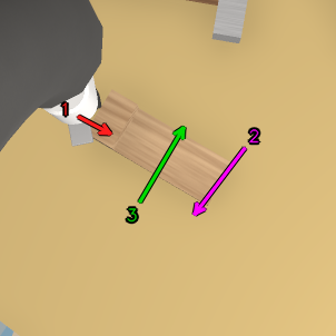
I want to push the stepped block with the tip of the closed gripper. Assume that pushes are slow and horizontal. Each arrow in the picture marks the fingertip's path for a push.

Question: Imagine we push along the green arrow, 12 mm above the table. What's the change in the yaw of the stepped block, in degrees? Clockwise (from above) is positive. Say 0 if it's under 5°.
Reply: -52

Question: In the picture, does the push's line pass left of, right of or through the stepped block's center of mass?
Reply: Right of it

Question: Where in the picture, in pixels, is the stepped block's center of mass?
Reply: [148, 142]
